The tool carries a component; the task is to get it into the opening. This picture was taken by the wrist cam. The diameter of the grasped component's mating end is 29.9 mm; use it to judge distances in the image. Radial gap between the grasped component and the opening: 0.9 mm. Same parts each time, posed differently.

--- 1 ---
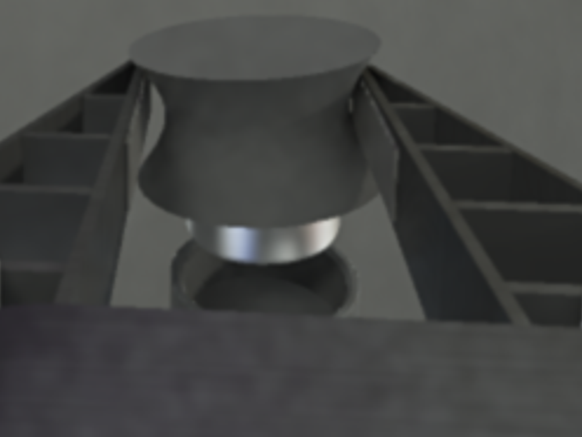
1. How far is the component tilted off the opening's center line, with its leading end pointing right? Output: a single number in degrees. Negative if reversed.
4
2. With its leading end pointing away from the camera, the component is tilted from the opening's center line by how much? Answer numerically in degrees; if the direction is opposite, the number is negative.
-3
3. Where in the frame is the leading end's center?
(262, 225)
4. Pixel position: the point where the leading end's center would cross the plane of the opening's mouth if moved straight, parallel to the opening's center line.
(262, 262)

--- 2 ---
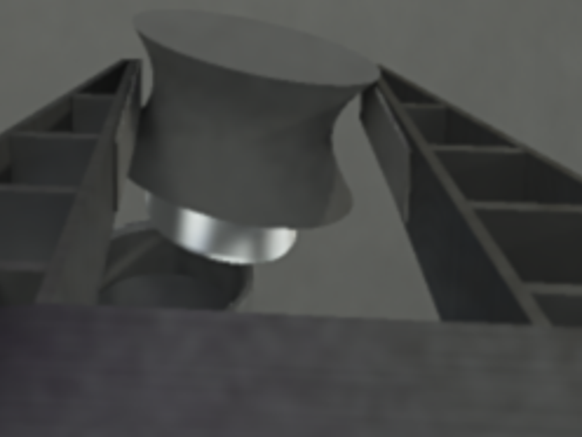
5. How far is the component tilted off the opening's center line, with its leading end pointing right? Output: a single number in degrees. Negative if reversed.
-10
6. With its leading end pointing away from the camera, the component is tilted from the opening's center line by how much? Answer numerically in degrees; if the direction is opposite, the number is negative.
-5
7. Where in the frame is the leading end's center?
(218, 223)
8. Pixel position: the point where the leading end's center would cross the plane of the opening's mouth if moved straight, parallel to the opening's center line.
(217, 264)

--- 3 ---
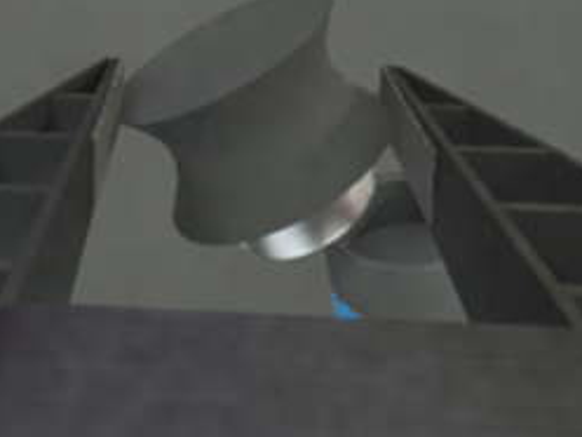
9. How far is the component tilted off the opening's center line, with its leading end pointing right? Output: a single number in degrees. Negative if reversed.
18
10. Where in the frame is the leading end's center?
(307, 208)
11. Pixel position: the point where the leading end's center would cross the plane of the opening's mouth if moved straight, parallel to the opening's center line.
(314, 248)

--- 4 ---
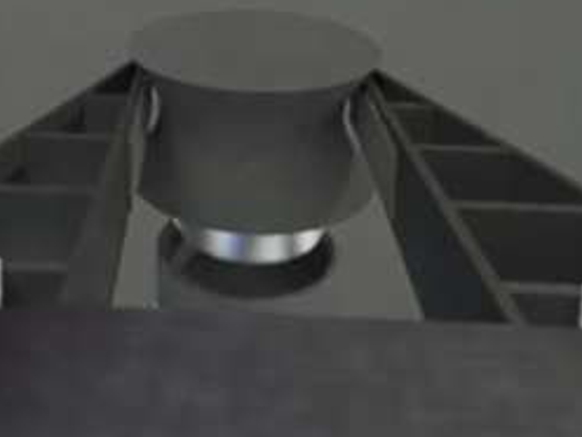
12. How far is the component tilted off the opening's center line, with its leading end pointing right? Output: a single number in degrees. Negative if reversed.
0
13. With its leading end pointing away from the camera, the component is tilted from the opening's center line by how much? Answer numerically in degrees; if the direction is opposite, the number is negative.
0
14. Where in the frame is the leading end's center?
(248, 221)
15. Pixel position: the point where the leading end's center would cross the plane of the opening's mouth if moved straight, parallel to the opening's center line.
(247, 243)

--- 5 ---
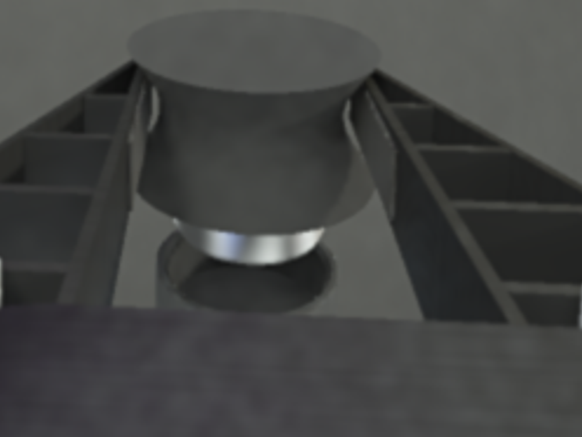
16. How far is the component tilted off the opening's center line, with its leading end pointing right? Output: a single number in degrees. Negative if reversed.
0
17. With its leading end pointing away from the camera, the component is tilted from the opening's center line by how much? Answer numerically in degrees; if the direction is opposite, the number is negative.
0
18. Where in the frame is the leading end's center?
(248, 221)
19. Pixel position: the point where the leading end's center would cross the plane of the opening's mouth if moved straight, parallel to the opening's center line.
(247, 260)

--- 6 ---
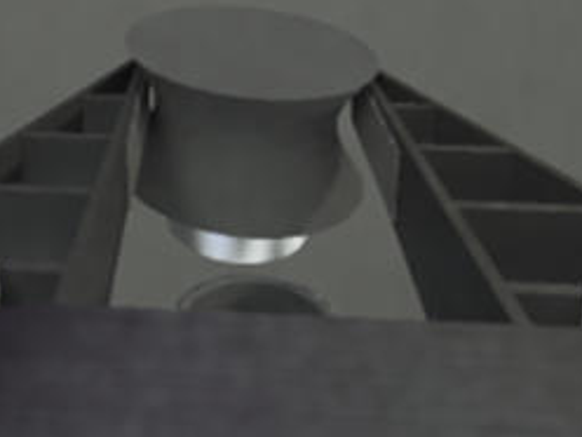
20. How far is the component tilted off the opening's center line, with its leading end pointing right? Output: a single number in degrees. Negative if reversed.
-4
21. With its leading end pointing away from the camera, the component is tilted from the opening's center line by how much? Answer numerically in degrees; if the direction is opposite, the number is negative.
2
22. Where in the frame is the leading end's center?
(235, 218)
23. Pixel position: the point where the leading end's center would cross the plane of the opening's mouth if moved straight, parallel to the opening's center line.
(233, 330)

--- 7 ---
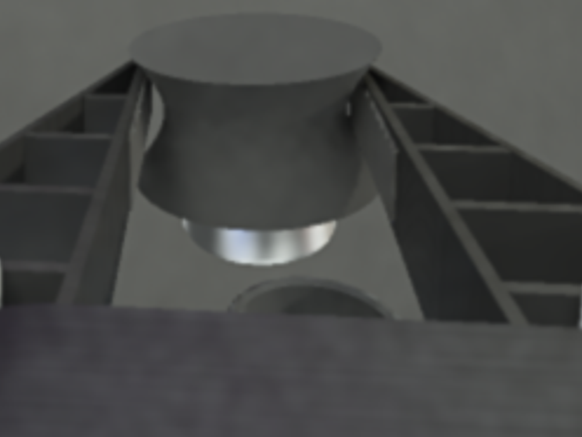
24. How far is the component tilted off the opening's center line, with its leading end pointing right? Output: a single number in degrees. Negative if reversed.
3
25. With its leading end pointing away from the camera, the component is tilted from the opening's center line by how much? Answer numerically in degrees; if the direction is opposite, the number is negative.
2
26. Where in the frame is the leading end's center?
(258, 224)
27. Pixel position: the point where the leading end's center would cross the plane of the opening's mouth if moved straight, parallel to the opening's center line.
(256, 330)
